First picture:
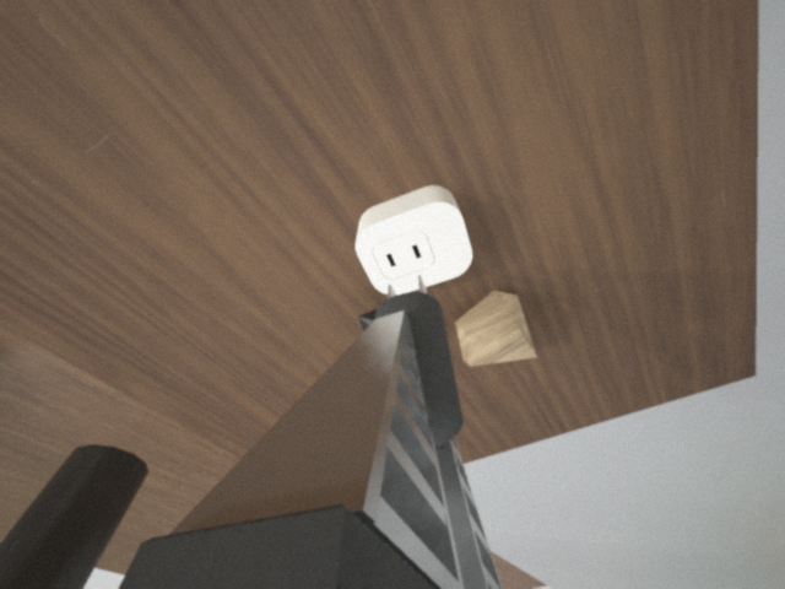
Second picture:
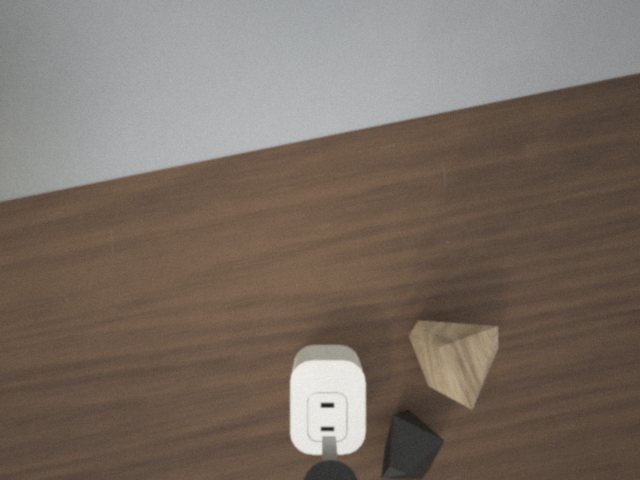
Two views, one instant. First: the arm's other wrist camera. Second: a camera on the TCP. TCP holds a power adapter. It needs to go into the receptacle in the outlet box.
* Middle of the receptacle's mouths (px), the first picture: [403, 256]
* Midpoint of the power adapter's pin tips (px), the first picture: [406, 284]
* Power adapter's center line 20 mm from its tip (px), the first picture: [408, 316]
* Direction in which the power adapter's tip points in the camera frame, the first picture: [0.00, -0.59, 0.81]
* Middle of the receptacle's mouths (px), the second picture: [327, 417]
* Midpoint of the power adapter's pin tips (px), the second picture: [328, 451]
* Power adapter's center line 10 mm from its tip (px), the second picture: [329, 469]
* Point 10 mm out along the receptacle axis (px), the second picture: [327, 430]
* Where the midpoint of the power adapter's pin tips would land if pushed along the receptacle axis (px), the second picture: [327, 416]
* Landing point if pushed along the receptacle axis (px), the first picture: [404, 255]
